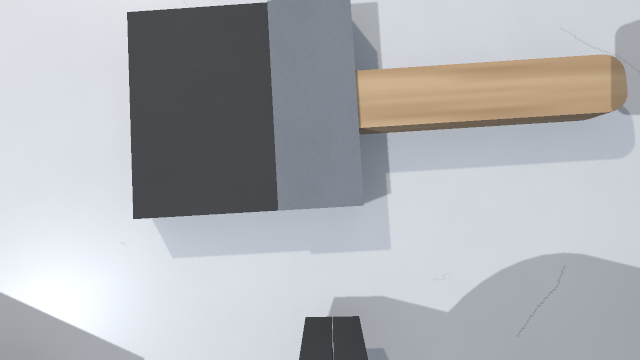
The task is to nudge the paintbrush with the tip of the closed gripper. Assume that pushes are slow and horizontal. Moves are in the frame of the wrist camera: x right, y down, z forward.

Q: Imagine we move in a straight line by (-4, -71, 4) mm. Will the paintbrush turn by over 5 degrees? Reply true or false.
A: false

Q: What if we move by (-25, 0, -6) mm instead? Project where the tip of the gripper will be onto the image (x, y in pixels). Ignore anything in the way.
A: (246, 344)
